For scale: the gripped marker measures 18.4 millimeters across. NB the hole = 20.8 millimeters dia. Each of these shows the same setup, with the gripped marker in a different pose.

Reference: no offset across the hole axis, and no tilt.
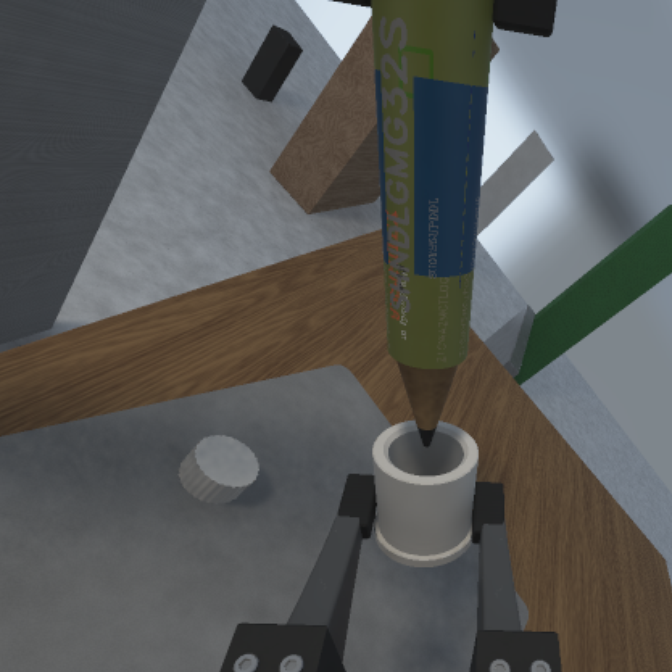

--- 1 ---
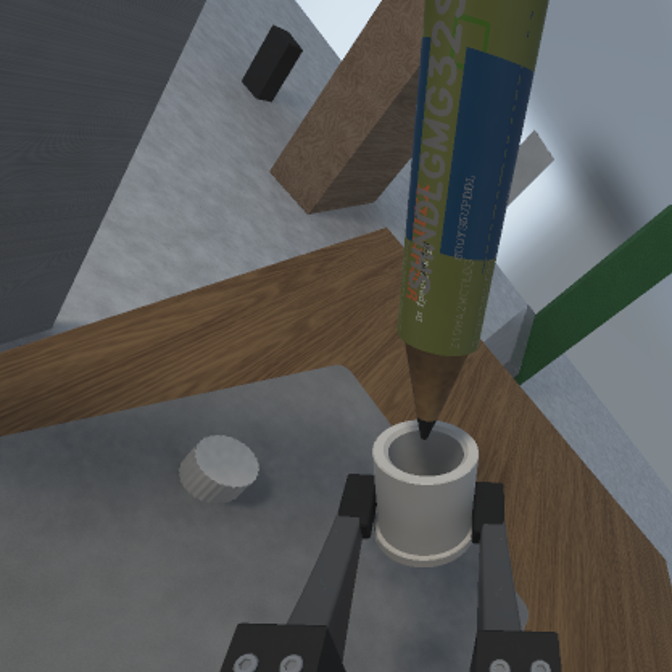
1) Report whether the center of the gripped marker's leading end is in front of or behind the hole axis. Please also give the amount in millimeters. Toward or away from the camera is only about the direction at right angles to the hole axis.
In front, 2.2 mm
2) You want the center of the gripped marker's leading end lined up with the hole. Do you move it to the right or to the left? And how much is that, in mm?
Right, 0.7 mm
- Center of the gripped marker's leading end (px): [424, 437]
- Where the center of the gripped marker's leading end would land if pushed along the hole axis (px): [423, 453]

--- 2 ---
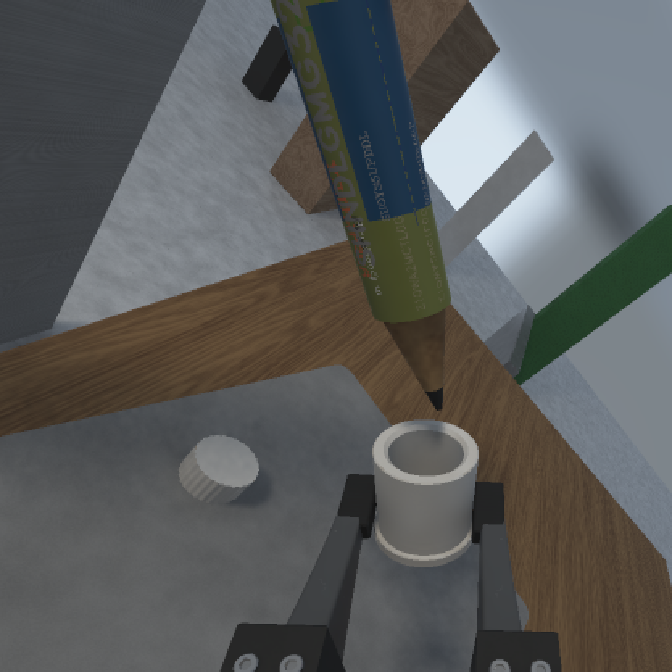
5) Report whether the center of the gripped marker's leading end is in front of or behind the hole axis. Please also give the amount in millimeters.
Behind, 5.2 mm
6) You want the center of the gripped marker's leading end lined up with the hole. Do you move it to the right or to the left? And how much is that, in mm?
Left, 3.1 mm
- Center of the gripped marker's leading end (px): [439, 408]
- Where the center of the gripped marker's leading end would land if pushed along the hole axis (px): [438, 437]

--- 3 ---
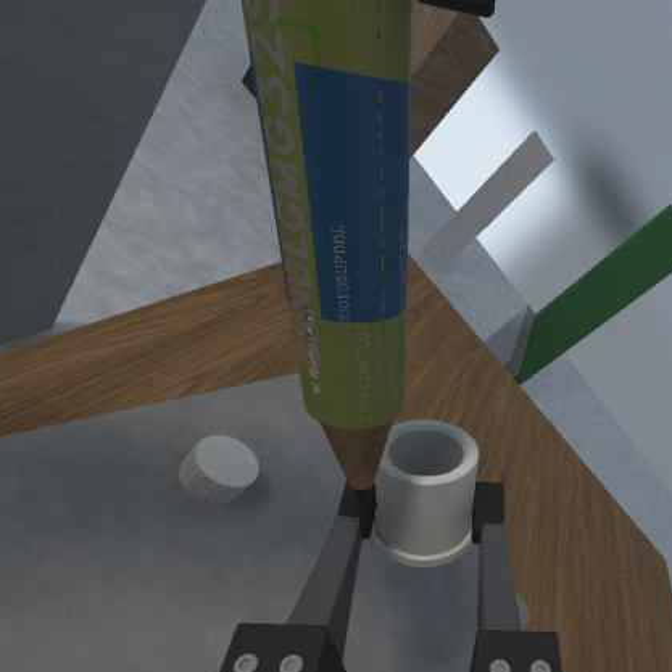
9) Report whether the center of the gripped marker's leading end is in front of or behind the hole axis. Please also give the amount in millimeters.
In front, 21.7 mm
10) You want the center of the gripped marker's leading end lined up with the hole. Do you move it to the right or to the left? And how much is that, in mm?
Right, 16.2 mm
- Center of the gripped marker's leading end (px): [362, 503]
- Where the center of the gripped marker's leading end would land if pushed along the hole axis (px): [363, 507]

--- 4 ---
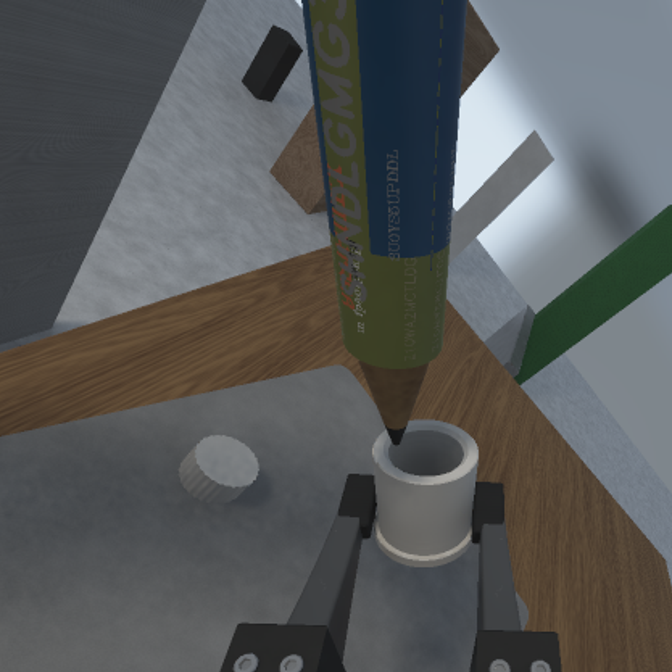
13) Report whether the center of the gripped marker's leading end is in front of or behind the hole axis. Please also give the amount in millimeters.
In front, 12.7 mm
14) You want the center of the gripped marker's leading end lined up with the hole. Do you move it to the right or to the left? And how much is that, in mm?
Right, 7.5 mm
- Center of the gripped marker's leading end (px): [396, 442]
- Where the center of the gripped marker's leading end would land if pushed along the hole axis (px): [397, 479]
